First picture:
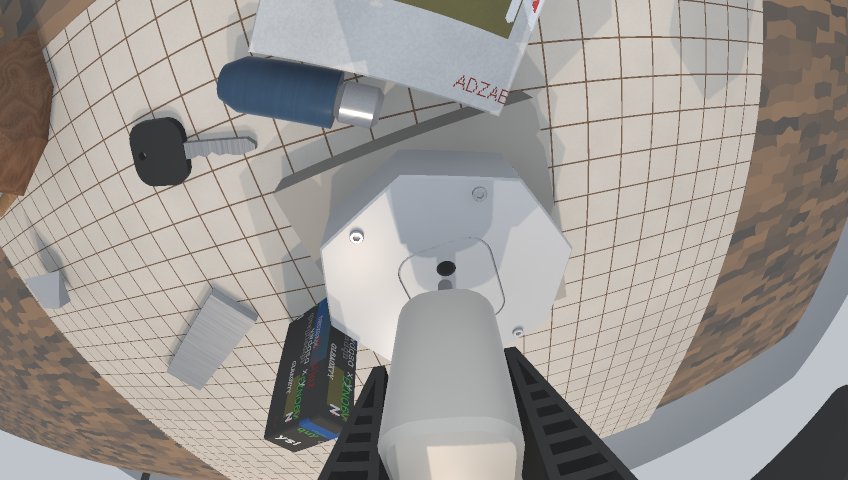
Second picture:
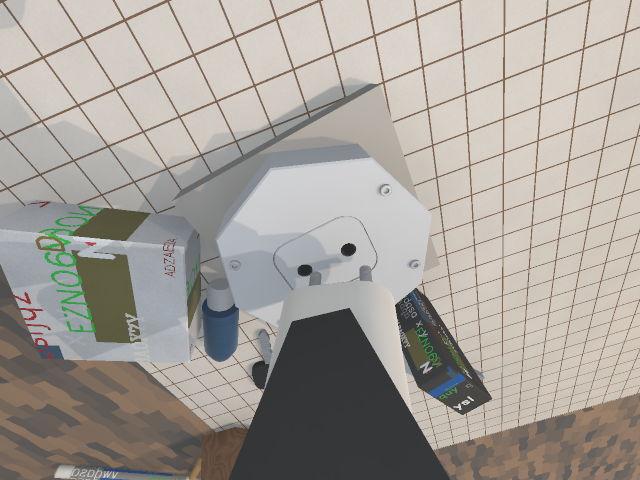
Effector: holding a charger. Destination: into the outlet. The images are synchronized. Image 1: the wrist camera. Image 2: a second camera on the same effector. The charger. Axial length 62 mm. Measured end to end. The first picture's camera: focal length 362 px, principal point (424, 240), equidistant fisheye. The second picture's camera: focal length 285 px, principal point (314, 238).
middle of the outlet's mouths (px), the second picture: (326, 260)
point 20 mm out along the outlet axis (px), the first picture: (464, 335)
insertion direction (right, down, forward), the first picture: [-0.08, -0.55, 0.83]
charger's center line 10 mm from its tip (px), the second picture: (339, 291)

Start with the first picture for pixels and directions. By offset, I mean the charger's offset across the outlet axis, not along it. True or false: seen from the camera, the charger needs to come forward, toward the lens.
True

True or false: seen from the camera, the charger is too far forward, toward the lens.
False
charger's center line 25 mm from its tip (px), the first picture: (450, 361)
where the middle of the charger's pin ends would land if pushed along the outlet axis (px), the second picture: (337, 263)
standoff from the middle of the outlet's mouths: 4.9 mm

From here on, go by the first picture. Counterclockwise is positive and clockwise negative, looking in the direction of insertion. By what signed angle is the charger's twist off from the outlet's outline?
-12.2°

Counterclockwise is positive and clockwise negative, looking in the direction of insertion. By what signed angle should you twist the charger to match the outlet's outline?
+12.2°
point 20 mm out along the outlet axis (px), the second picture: (334, 295)
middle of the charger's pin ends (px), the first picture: (448, 310)

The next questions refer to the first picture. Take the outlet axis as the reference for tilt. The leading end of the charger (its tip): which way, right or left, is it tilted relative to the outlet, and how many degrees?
Right, 3.9°
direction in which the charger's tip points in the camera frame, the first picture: [0.03, -0.37, 0.93]

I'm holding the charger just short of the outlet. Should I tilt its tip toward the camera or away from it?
Toward the camera.
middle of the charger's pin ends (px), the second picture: (340, 271)
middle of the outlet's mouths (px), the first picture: (454, 289)
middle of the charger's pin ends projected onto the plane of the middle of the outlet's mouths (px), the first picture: (446, 299)

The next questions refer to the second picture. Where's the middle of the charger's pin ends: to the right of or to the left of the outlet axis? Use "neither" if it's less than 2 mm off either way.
right

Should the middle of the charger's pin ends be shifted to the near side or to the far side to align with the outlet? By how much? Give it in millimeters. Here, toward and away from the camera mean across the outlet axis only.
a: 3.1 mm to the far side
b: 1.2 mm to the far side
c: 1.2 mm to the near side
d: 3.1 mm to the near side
d
